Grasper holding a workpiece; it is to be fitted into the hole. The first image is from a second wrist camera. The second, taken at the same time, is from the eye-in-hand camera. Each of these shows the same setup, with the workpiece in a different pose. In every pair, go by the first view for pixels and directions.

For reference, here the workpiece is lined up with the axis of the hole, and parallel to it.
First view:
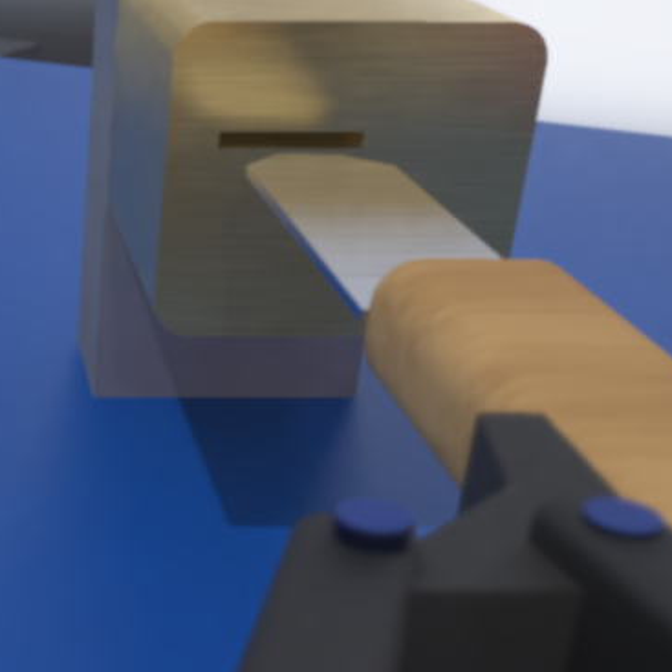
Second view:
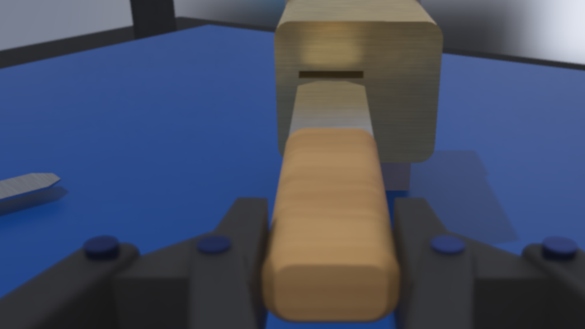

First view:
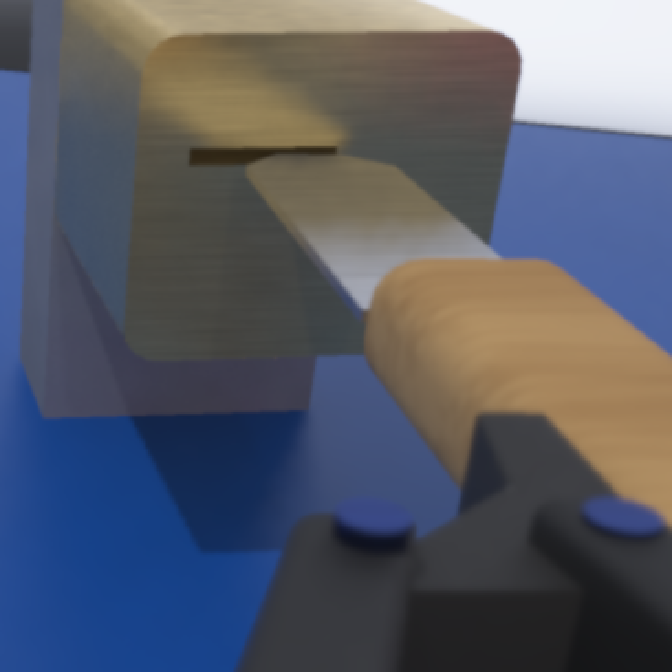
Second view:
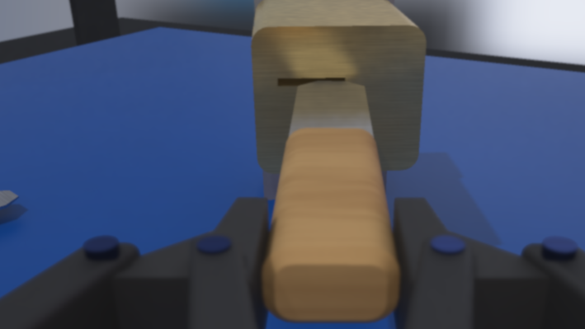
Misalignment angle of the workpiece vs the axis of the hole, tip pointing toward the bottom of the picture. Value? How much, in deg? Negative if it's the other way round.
0.1
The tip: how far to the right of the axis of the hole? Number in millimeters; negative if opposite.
6.4
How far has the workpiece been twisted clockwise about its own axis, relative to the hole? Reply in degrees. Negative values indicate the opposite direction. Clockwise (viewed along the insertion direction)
0.0
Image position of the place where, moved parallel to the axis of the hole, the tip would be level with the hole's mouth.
(305, 155)
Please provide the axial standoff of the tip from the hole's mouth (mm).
0.7
